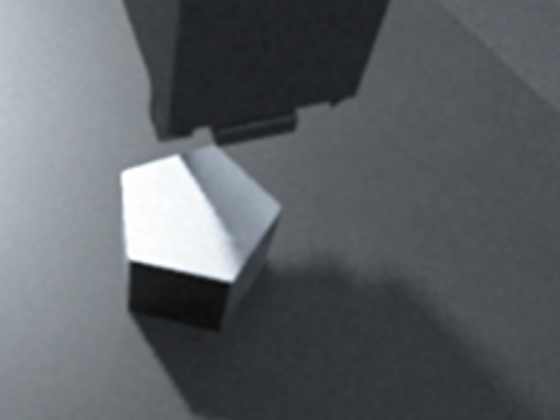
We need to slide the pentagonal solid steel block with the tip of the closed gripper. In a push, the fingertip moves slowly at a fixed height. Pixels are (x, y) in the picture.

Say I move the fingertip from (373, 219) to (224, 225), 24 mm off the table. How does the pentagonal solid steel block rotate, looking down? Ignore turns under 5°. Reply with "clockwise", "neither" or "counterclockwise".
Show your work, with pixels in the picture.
In the picture, it goes mostly left.
The center of mass is at (191, 241). Projected to the push's height, it's at (193, 226).
The push's line passes through the center of mass.
Pushing left, through the center of mass, slides it with almost no turn.
Answer: neither
